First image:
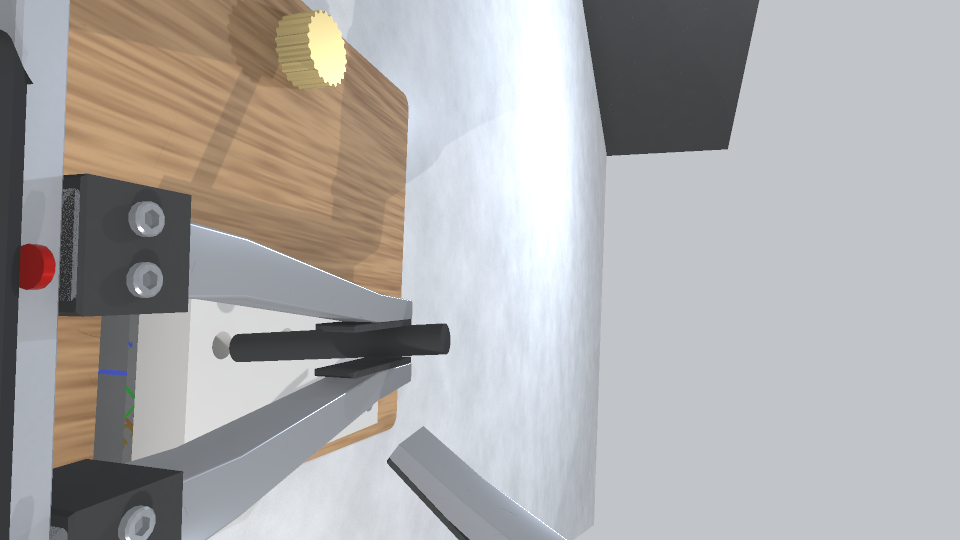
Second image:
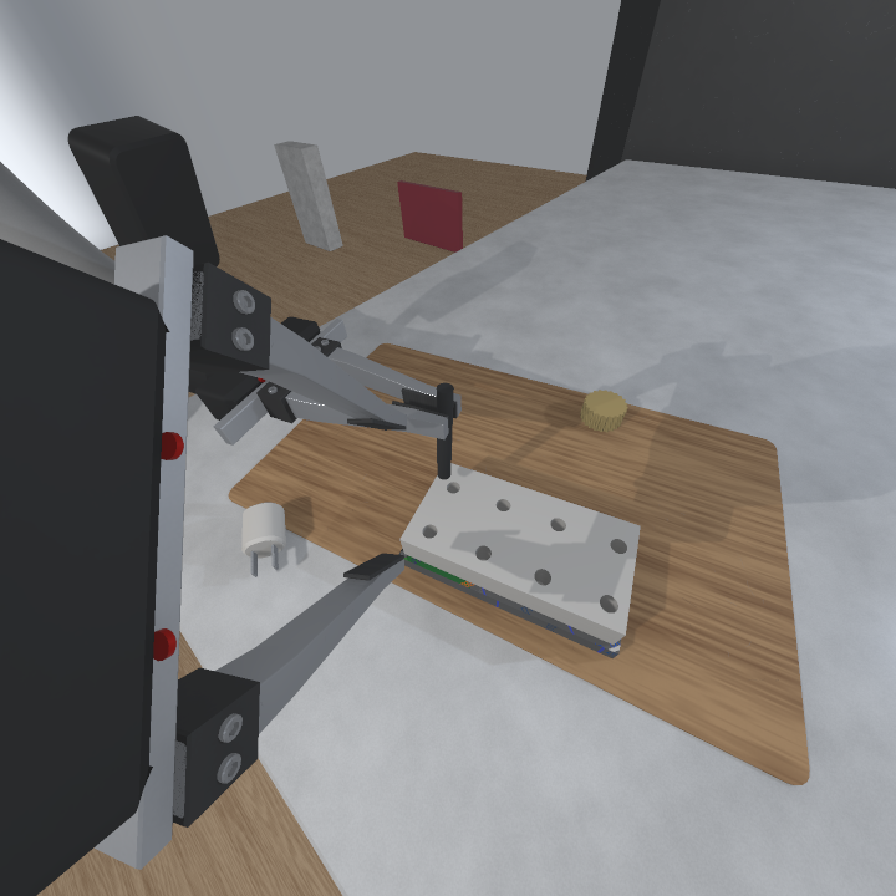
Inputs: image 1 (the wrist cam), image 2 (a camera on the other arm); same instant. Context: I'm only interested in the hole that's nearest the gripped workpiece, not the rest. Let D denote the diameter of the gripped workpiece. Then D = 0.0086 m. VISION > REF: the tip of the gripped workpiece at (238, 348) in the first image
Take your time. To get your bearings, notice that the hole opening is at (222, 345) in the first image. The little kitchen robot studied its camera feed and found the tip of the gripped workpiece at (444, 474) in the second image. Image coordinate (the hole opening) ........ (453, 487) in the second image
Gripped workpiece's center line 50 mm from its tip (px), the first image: (389, 341)
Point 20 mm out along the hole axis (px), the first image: (275, 347)
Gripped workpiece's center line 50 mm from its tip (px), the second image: (444, 414)
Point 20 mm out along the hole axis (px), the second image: (452, 468)
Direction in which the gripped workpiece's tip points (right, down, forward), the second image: [-0.02, 0.69, 0.72]
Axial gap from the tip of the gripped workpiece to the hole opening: 11.2 mm
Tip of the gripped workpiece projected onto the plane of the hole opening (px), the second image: (445, 484)
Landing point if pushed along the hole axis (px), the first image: (208, 346)
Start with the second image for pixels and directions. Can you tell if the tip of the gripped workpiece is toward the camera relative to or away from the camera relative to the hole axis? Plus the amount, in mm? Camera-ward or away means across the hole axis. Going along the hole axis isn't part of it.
Away, 2.9 mm
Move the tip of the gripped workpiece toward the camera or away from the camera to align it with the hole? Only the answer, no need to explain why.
Toward
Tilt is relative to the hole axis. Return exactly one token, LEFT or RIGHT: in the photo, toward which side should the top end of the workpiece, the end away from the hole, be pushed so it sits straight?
LEFT
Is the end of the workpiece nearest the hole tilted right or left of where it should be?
left
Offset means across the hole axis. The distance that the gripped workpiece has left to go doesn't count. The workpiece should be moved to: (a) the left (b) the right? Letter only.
b
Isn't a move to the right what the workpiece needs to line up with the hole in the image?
Yes
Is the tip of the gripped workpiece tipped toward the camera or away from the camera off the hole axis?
Toward
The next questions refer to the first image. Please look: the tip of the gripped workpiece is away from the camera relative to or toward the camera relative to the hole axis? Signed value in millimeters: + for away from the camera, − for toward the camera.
-5.9
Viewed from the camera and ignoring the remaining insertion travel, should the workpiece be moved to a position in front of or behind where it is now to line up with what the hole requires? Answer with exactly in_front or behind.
behind
